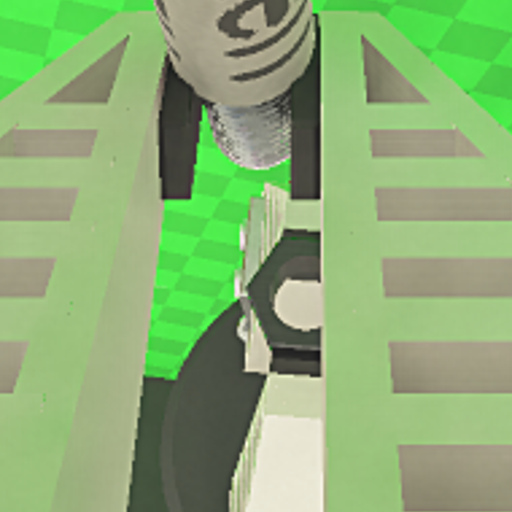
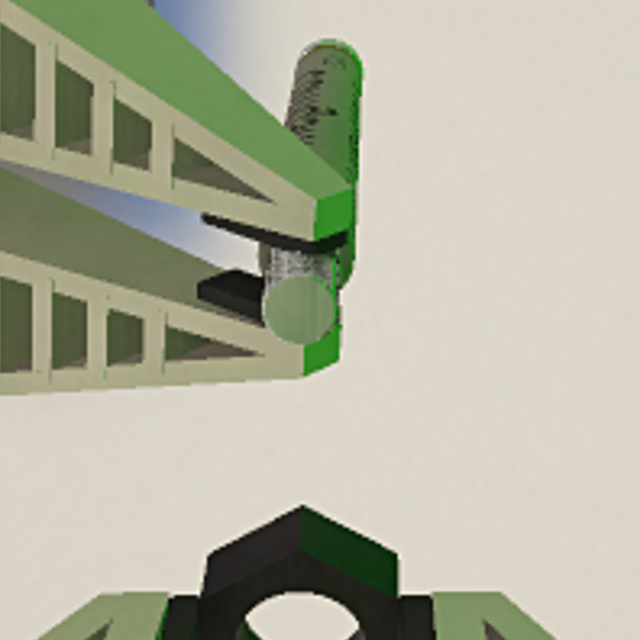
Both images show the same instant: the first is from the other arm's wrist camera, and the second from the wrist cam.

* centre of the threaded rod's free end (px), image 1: [259, 125]
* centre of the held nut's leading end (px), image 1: [306, 292]
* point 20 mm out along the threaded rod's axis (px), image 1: [274, 203]
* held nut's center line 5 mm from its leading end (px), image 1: [308, 303]
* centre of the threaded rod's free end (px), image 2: [299, 310]
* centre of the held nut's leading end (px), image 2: [304, 599]
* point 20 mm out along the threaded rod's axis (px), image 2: [290, 384]
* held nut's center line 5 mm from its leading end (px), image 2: [301, 636]
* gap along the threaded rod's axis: 6.1 cm
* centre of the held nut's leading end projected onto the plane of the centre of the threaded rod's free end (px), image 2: [327, 303]
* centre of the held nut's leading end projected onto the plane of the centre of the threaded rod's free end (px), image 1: [272, 93]
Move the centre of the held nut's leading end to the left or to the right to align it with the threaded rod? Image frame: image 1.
left
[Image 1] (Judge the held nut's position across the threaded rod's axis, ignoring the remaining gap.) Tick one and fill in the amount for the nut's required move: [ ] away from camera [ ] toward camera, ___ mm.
Toward camera, 3 mm
